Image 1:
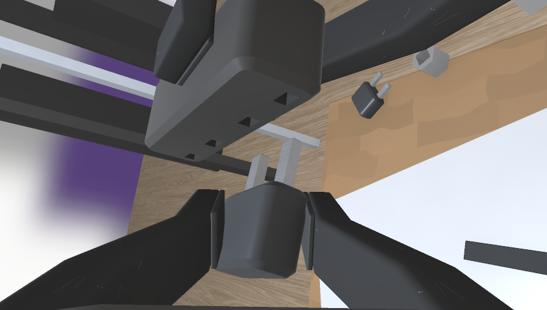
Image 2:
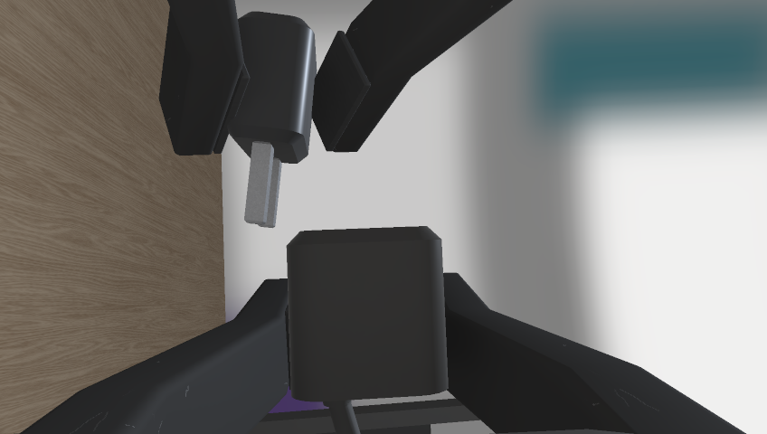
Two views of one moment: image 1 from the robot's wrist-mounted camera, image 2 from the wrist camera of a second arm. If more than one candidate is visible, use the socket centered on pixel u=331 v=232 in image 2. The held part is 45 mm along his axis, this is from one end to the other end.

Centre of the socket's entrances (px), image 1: [266, 111]
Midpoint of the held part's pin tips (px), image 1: [276, 149]
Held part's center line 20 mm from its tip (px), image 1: [264, 201]
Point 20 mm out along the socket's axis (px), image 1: [259, 173]
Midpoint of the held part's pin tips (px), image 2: [261, 225]
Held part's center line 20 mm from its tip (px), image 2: [270, 141]
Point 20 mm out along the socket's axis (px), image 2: [327, 134]
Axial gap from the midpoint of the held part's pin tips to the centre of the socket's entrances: 2.7 mm
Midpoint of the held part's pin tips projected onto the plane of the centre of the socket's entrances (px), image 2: [261, 237]
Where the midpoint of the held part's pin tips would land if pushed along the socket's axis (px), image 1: [276, 142]

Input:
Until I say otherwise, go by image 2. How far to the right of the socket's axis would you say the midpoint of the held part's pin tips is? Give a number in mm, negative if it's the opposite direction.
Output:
-15.0

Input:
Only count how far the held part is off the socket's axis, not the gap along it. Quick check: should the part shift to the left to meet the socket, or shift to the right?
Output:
It should shift to the right.

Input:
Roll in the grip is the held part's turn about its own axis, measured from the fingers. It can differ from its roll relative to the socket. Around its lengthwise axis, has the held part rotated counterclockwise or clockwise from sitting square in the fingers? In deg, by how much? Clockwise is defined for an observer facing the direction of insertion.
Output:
30° clockwise

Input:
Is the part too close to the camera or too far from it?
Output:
Too far

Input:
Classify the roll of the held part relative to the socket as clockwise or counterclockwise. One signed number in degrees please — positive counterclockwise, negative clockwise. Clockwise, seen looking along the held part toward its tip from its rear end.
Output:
2

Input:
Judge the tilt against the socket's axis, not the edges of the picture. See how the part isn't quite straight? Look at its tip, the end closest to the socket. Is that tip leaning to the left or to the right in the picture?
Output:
Left

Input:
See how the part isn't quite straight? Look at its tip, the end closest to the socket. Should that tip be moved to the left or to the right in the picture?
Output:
Right
